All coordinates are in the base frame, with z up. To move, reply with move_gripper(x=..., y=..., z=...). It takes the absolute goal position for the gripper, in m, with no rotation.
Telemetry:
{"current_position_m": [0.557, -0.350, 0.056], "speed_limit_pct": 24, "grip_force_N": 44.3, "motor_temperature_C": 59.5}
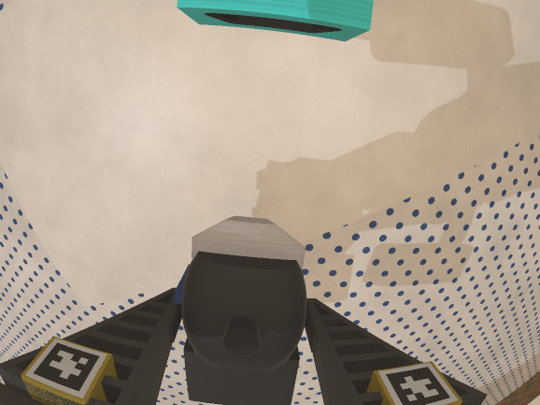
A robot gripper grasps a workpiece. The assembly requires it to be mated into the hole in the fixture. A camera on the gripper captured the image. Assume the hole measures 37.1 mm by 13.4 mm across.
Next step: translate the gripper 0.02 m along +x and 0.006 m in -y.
move_gripper(x=0.577, y=-0.356, z=0.056)
